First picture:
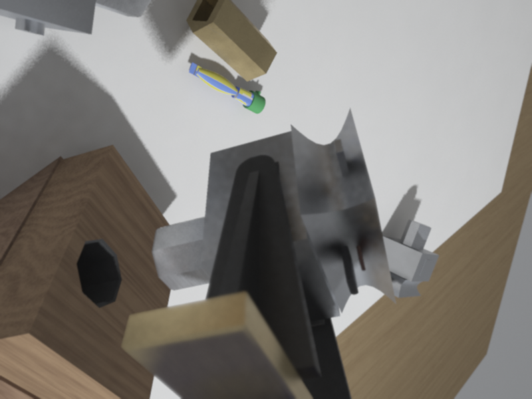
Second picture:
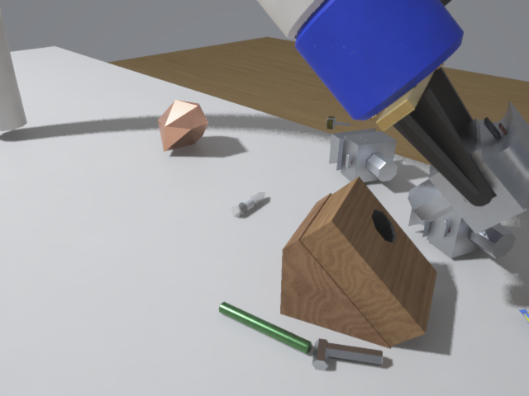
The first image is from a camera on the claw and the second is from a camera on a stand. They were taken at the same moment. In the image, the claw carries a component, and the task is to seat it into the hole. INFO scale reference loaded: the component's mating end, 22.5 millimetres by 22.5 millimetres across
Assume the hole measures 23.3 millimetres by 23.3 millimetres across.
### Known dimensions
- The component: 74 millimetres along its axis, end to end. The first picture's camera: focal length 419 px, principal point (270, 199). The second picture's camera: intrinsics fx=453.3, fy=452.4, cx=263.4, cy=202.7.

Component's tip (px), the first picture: (168, 257)
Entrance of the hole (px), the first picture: (100, 272)
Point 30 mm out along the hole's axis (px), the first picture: (173, 256)
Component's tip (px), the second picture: (418, 206)
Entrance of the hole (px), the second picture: (384, 225)
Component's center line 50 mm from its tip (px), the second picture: (491, 166)
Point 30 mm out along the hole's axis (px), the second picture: (421, 205)
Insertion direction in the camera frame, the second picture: [-0.65, 0.48, 0.60]
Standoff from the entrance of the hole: 28.1 mm
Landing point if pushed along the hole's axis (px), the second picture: (384, 225)
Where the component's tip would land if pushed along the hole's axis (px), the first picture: (101, 272)
